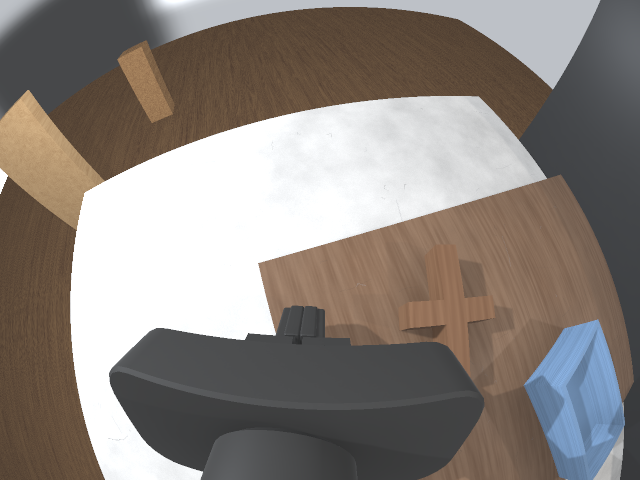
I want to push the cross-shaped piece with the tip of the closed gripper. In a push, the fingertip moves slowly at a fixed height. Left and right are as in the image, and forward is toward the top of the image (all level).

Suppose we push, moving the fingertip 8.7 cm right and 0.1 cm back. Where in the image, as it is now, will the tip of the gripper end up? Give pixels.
(438, 312)

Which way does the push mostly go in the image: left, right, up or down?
right

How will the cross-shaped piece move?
It slides along with almost no turn.

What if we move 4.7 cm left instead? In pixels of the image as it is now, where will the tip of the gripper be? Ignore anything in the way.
(230, 314)

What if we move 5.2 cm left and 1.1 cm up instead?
(216, 310)

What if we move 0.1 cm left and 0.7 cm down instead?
(303, 318)
